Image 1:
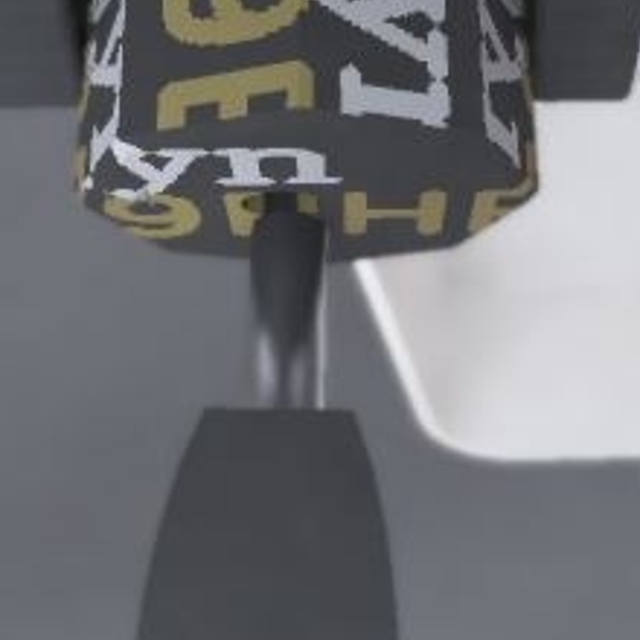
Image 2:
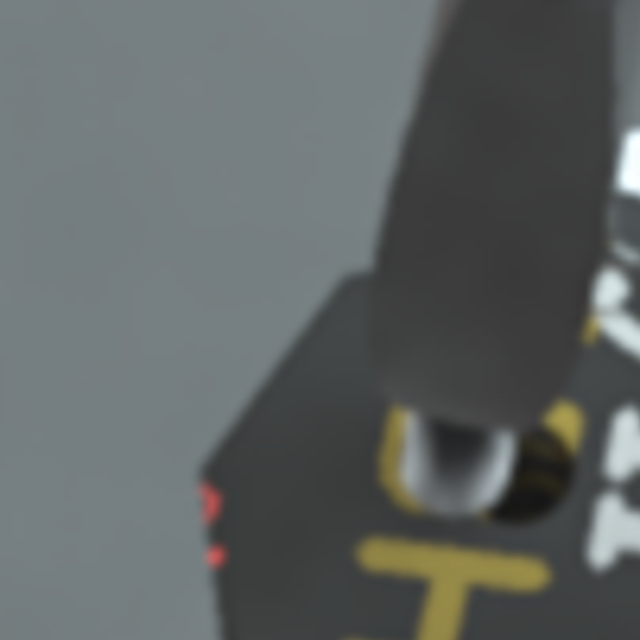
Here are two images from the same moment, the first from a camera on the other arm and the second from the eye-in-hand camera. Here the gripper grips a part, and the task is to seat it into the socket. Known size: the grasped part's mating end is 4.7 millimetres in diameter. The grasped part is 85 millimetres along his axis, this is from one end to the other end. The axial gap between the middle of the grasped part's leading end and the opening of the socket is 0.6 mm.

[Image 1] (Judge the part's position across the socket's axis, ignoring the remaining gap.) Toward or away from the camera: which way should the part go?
Toward the camera

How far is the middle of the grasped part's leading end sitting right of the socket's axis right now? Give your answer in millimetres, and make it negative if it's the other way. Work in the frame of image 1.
0.5

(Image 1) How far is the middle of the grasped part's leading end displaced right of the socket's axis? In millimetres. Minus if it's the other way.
0.5

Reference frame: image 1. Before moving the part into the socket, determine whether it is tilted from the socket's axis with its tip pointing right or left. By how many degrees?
2 degrees right

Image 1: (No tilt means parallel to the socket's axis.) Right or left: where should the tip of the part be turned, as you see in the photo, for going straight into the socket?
left

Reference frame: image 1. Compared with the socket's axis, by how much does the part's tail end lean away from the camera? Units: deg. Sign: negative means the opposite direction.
-11

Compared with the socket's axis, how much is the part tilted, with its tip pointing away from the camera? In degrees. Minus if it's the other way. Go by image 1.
11
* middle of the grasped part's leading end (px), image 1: (289,227)
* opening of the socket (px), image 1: (281,204)
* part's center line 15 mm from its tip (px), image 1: (279,466)
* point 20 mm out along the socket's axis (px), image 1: (277,555)
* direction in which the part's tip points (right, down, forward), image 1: [0.02, -0.81, 0.59]
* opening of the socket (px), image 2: (520,471)
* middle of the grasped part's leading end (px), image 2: (453,465)
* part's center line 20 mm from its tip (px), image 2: (497,241)
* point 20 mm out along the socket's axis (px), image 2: (475,243)
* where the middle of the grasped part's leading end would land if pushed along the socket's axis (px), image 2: (455,471)
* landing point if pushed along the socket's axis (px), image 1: (289,218)
